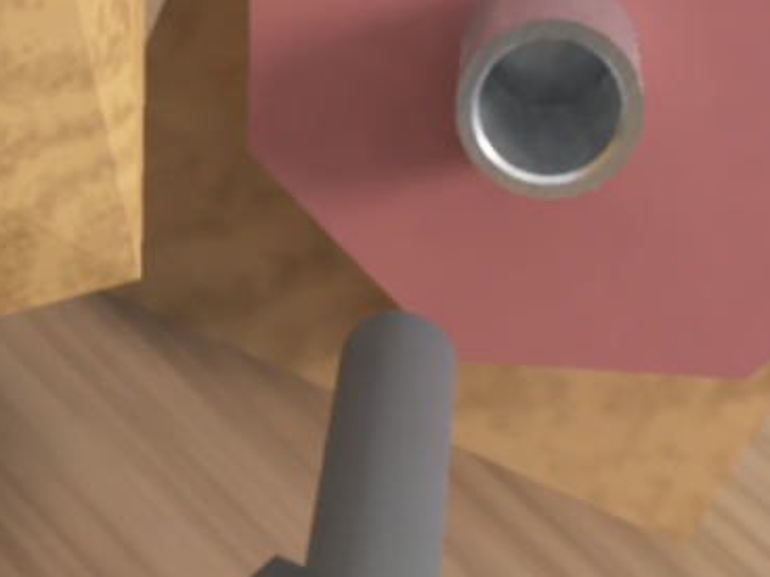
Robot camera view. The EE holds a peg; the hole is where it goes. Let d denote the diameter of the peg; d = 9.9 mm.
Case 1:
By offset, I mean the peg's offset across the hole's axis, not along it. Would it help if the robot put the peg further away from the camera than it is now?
No
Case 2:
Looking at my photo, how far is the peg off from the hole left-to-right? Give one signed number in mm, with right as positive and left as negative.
-11.4 mm
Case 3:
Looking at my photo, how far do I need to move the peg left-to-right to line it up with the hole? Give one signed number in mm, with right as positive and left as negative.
+11.4 mm
